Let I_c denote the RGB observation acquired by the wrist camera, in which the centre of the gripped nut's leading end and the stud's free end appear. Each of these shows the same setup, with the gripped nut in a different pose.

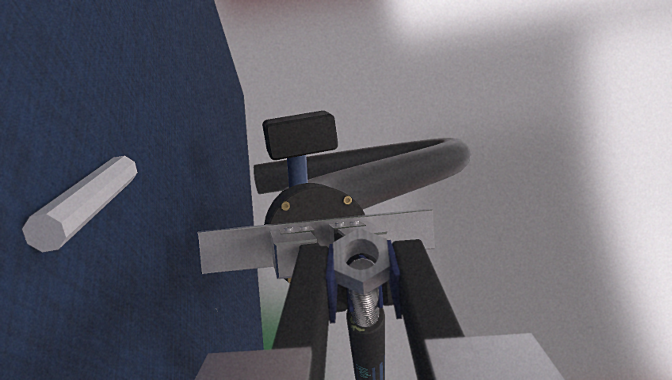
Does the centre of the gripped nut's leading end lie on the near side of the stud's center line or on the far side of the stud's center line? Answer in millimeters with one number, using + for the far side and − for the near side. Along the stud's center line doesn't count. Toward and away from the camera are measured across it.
0.0
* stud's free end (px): x=362, y=271
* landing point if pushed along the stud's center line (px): x=362, y=271
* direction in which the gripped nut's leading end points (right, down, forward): [0.08, 0.61, 0.79]

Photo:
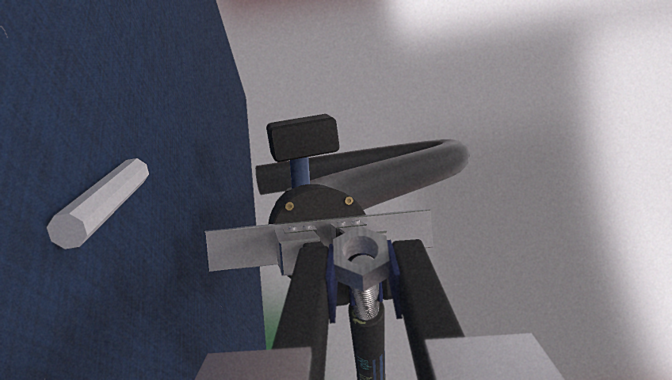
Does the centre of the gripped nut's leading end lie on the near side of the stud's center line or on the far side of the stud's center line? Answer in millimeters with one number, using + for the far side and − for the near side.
-6.3
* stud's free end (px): x=363, y=267
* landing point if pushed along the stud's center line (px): x=363, y=284
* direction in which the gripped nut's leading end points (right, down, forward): [0.07, 0.70, 0.71]

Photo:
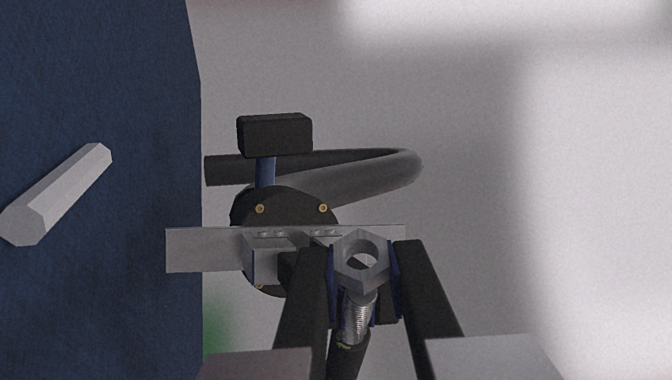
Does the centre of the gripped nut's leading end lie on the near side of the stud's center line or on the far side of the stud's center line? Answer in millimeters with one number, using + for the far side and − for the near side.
6.2
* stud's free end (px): x=361, y=290
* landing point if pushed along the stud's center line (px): x=361, y=272
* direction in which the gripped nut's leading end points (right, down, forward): [0.08, 0.61, 0.79]

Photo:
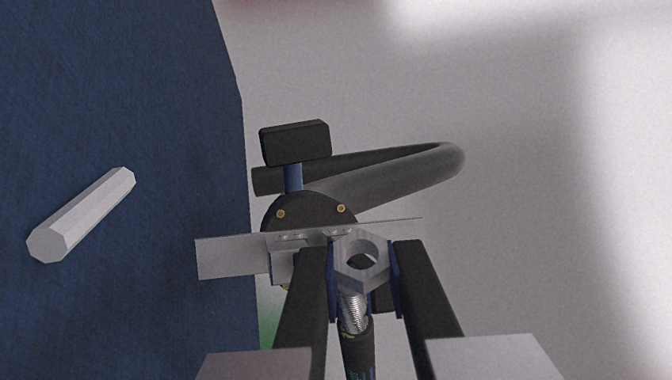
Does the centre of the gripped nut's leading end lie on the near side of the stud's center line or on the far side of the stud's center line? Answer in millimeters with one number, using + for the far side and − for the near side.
-1.2
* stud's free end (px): x=350, y=282
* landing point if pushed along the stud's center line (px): x=362, y=284
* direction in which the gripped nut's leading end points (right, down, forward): [0.07, 0.61, 0.79]

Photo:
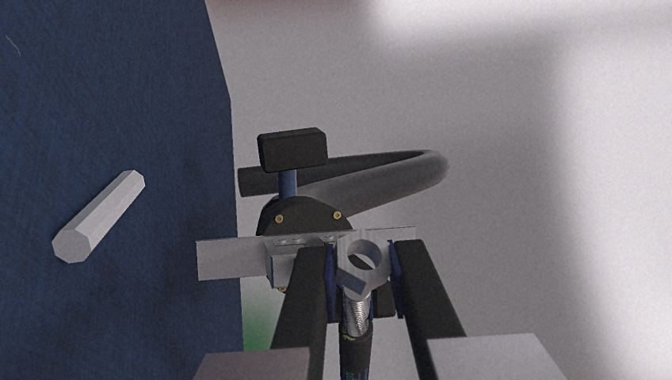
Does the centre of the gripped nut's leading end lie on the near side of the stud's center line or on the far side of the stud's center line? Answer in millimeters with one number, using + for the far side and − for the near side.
-5.3
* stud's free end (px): x=357, y=288
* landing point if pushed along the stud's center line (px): x=357, y=302
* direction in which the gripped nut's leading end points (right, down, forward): [-0.16, 0.61, 0.77]

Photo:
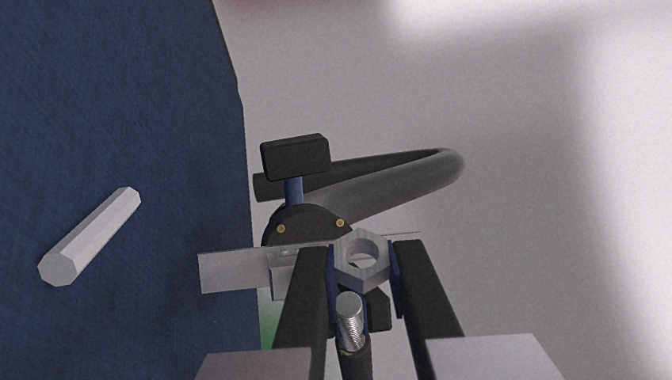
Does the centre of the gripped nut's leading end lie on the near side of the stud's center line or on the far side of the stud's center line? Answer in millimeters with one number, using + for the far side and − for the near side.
1.0
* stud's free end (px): x=347, y=303
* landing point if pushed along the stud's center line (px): x=363, y=299
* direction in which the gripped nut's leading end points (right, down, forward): [0.04, 0.64, 0.77]

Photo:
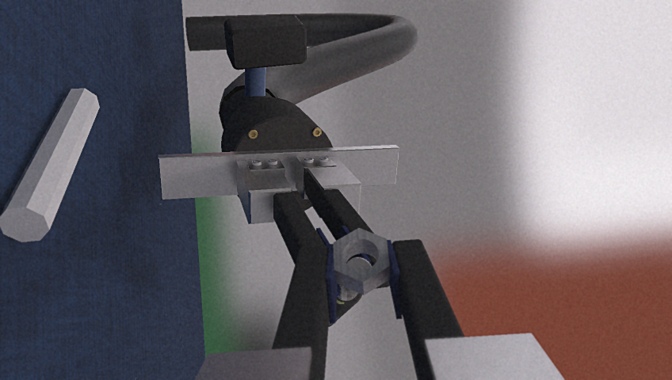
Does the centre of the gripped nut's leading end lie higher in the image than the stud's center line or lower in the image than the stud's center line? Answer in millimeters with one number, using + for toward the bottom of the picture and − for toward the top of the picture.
0.2
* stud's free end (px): x=358, y=271
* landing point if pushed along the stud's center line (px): x=358, y=272
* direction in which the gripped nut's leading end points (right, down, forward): [0.08, 0.61, 0.79]

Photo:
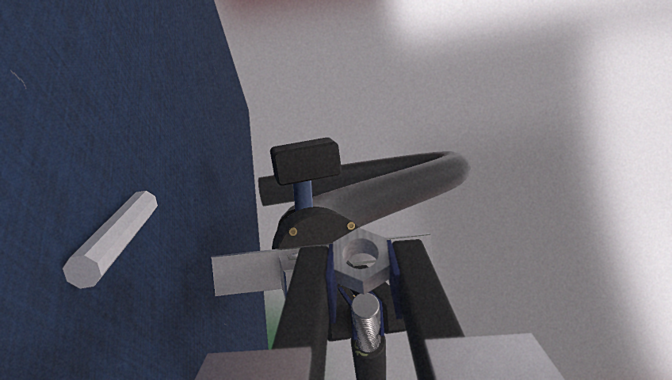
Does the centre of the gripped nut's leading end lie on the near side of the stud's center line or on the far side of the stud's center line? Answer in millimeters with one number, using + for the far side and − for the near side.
-0.1
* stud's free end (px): x=365, y=305
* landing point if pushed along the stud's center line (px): x=365, y=305
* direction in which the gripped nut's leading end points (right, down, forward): [0.09, 0.62, 0.78]
